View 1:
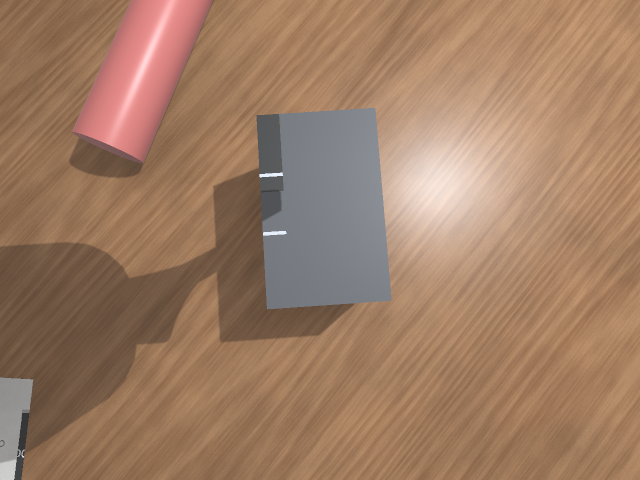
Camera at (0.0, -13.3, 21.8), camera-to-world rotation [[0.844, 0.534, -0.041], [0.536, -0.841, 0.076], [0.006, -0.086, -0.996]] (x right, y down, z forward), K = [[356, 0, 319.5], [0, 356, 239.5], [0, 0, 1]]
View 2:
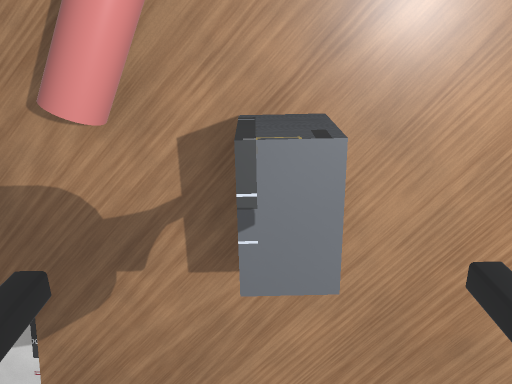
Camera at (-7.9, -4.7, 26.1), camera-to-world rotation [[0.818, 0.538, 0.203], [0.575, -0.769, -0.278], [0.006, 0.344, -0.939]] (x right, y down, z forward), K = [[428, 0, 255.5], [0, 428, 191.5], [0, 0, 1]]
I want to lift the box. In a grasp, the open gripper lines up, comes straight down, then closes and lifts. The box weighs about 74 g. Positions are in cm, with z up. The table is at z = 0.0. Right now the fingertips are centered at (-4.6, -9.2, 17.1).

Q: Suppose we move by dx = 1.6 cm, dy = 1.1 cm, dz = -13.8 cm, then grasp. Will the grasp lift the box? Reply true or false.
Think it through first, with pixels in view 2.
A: Open fingertips: (198, 145) and (383, 141)
Their height above the table: 3.2 cm
Way in: clear.
The fingers overlap it by 3.4 cm from their tips.
Width at the pads: 5.2 cm
Once gripped, the pads press on it head-on.
Weight: about 74 g
Center of mass: (285, 198), 3.2 cm horizontally from the middle of where it's gripped
The pads can hold that.
Answer: true
